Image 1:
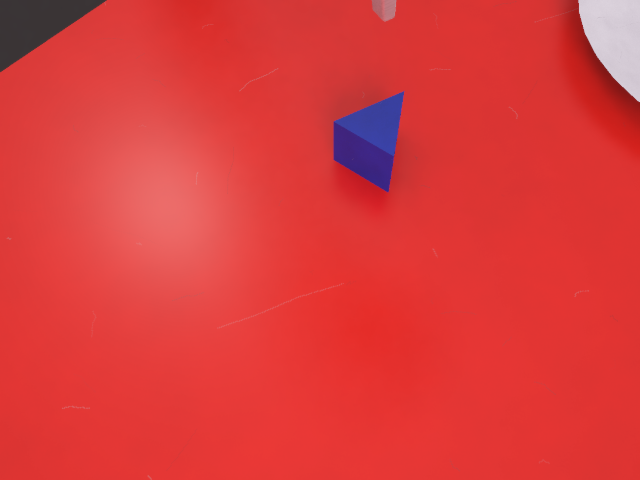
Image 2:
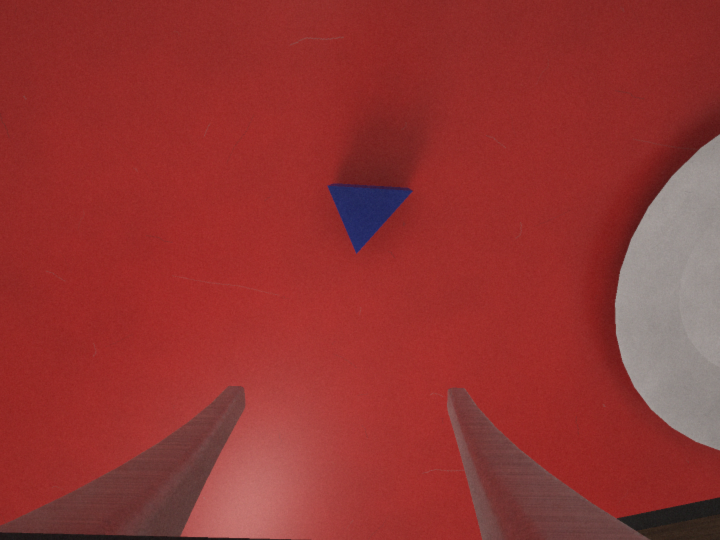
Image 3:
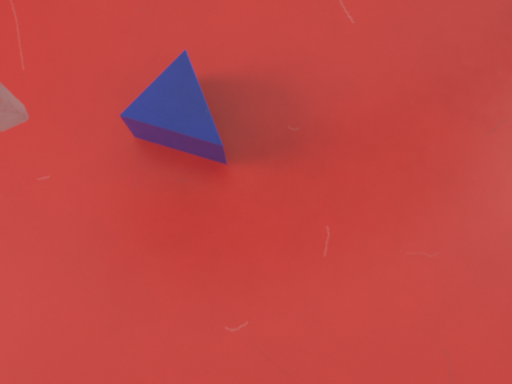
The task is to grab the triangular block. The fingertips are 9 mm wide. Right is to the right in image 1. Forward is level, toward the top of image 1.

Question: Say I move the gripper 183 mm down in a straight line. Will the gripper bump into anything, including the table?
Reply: Yes.
